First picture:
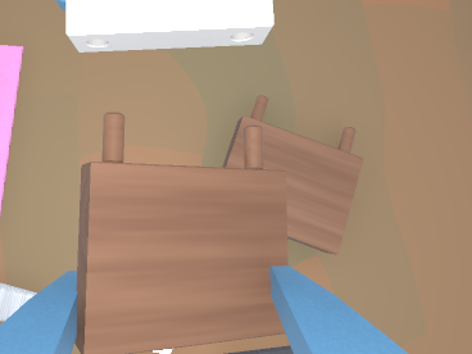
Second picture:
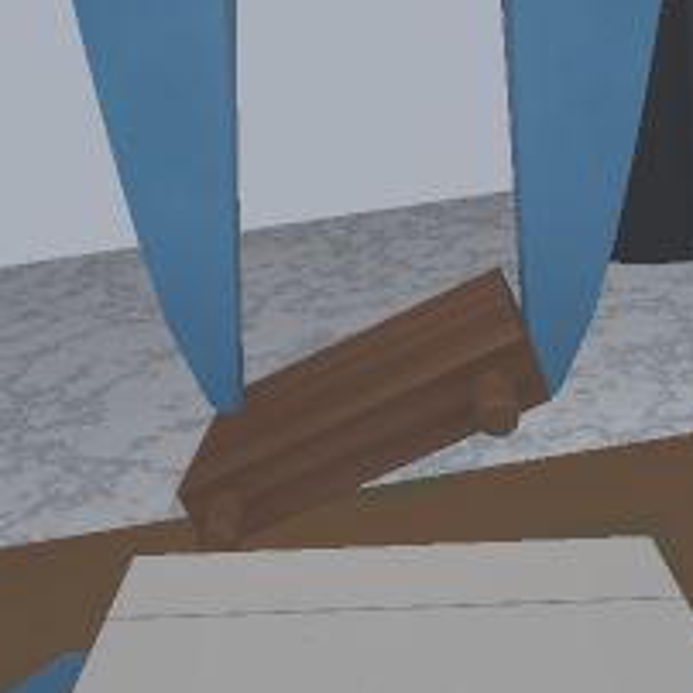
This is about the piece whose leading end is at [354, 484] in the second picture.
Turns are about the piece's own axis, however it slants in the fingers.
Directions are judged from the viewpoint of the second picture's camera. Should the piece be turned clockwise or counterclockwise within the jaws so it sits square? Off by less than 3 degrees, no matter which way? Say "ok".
Clockwise

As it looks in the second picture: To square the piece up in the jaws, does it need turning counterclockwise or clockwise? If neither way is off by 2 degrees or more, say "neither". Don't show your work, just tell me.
Clockwise
